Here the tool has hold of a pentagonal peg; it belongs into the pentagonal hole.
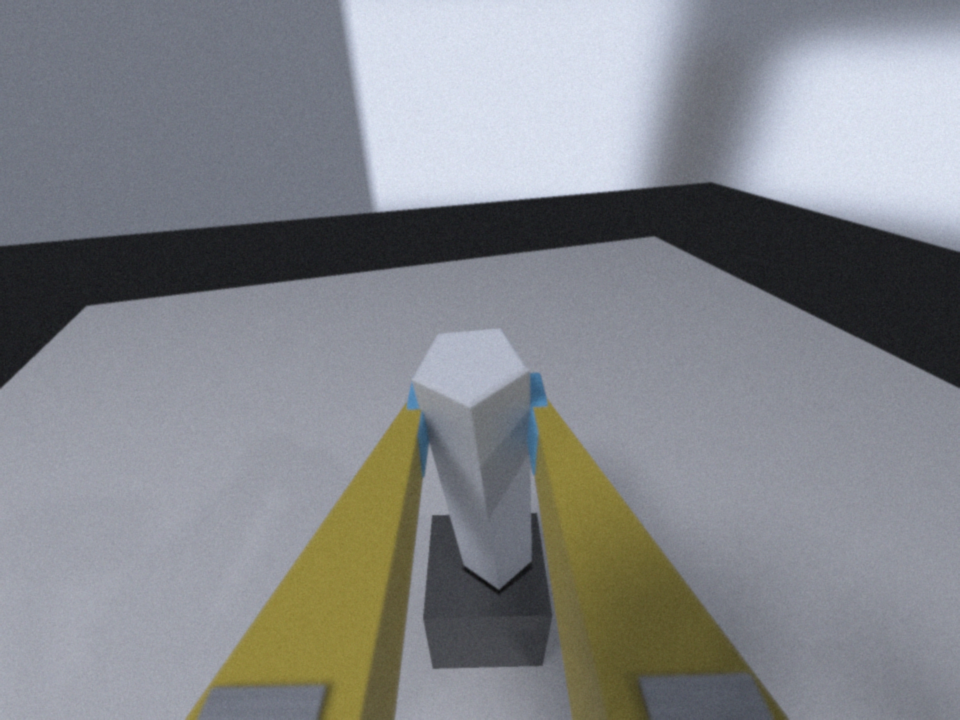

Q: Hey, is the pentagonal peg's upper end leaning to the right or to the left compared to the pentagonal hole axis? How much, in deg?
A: Left, 4°

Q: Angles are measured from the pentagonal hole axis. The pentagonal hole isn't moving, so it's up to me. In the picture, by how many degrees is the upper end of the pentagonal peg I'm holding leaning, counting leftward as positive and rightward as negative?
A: 4°

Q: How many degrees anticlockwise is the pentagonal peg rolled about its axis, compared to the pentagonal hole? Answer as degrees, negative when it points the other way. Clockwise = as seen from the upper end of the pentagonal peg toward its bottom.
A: 0

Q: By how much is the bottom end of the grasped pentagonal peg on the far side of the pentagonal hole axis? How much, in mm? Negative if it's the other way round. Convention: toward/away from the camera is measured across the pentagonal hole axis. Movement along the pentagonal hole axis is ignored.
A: 0.0

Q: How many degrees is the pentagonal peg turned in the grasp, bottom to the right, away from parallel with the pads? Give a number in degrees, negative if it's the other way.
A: 5

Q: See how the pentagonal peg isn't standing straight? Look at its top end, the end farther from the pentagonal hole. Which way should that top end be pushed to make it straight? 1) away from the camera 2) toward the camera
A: 1
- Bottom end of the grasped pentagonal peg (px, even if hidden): [497, 552]
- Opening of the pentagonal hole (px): [496, 557]
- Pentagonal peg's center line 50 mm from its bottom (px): [490, 505]
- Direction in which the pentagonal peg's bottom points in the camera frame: [0.09, 0.74, 0.67]
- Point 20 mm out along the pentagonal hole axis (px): [497, 535]
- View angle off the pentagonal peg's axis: 23°
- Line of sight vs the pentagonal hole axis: 30°
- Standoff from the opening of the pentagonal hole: 4.4 mm
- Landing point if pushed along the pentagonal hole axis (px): [496, 557]
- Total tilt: 9°
